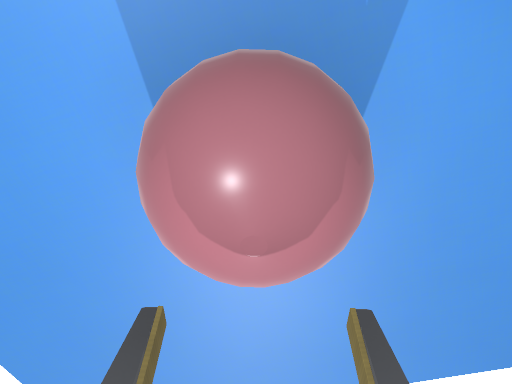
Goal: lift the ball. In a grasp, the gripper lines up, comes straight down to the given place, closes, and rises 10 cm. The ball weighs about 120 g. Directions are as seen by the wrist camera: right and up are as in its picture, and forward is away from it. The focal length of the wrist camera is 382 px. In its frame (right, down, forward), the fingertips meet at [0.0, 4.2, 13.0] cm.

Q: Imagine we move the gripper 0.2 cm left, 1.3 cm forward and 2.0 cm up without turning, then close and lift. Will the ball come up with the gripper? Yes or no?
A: No
